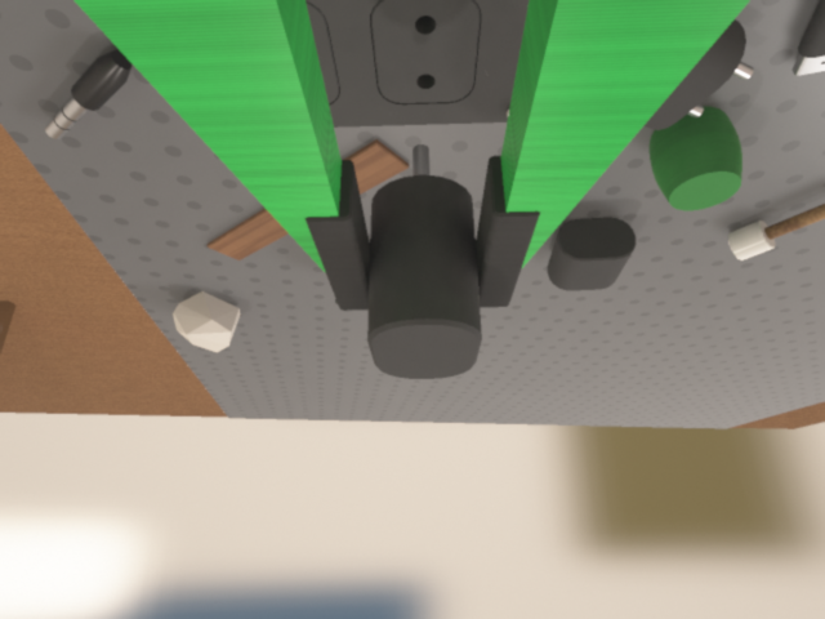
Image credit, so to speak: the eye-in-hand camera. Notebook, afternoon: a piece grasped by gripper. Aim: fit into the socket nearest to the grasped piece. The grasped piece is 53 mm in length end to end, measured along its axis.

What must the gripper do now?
Move the piece 2.0 mm to the right and 10.3 mm nearer to the camera. Then guide it straight in.
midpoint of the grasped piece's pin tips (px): (421, 172)
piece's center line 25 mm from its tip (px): (422, 250)
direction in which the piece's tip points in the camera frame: [-0.01, -0.91, 0.41]
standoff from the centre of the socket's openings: 32.6 mm
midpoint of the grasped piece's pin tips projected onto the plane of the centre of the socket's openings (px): (419, 84)
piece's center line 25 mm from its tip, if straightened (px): (423, 251)
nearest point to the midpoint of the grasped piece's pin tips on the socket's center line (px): (428, 146)
